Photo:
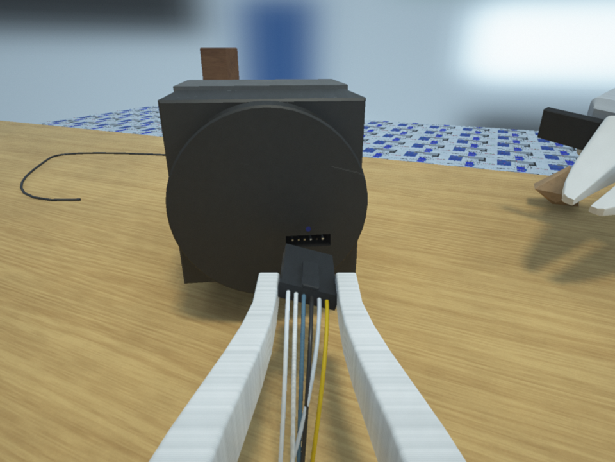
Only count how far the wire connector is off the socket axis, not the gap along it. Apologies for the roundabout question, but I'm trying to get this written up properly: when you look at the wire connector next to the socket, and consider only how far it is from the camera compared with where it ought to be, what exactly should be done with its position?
Move it farther from the camera
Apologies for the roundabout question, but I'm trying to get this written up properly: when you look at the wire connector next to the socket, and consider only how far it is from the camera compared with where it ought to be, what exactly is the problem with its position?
It's too close to the camera
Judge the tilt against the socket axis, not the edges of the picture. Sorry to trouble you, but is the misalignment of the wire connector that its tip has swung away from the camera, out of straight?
Yes
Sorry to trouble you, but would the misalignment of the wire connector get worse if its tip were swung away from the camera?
Yes
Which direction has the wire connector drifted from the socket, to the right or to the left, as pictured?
It has drifted to the left.
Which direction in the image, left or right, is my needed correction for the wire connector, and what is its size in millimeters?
Right, 1.6 mm
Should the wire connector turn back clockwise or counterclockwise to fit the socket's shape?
counterclockwise
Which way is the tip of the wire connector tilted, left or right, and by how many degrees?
Right, 7 degrees
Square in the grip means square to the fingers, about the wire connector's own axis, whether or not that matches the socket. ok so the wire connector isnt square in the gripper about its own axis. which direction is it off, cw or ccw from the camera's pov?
cw
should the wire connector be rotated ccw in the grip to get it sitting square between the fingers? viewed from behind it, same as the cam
yes
